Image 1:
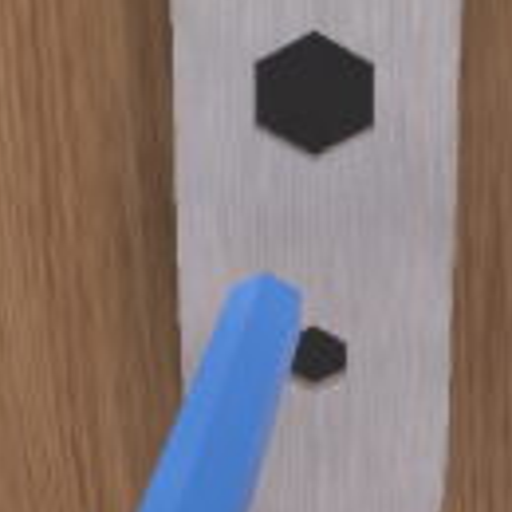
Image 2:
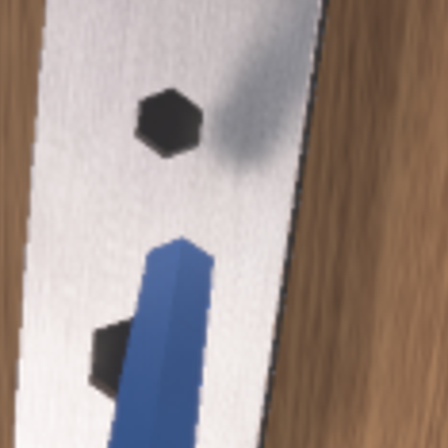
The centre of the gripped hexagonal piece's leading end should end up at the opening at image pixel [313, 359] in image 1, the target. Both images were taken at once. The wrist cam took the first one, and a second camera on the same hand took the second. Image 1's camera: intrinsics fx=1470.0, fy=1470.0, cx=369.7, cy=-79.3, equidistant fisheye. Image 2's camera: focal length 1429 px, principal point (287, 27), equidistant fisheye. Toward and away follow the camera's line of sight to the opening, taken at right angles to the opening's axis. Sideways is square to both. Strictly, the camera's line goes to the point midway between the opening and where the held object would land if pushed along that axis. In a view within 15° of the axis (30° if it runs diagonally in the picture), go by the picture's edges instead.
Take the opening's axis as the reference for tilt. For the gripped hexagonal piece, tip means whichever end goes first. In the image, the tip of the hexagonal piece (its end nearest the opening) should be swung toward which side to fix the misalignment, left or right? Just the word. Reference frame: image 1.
left

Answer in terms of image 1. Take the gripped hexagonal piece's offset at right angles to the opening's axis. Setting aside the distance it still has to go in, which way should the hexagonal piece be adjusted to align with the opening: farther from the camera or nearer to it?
Farther

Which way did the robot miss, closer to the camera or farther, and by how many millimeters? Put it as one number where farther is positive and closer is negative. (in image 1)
-15.6 mm

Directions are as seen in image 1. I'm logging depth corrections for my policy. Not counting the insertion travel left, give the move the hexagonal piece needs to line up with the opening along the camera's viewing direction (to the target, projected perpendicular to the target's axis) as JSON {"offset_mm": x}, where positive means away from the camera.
{"offset_mm": 15.6}

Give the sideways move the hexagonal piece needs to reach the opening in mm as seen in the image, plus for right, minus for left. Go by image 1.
+7.6 mm
